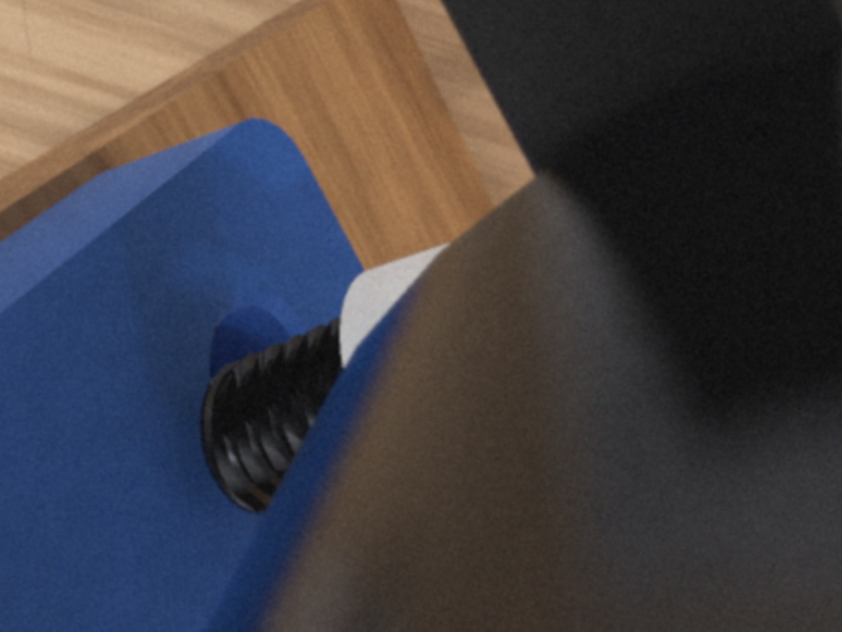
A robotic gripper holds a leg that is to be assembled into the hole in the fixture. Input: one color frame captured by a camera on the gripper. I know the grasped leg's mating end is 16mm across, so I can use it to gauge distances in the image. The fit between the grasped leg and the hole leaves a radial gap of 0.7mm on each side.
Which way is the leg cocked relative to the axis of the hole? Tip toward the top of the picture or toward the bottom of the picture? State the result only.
Down

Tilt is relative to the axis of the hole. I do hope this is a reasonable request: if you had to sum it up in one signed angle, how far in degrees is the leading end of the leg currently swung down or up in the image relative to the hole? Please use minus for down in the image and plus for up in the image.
-4.3°

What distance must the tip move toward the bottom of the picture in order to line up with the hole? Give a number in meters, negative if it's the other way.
-0.0055

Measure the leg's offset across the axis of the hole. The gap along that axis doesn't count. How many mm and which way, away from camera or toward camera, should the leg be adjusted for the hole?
10.8 mm away from the camera.

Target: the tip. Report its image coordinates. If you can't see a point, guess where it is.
[250, 436]

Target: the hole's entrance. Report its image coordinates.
[270, 375]

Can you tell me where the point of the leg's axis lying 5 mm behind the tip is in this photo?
[292, 419]

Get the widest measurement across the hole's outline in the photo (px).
153

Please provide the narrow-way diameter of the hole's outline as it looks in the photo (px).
93

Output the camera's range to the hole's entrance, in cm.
11.8 cm

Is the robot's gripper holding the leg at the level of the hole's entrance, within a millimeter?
No

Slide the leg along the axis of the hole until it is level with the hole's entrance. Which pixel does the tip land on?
[217, 446]
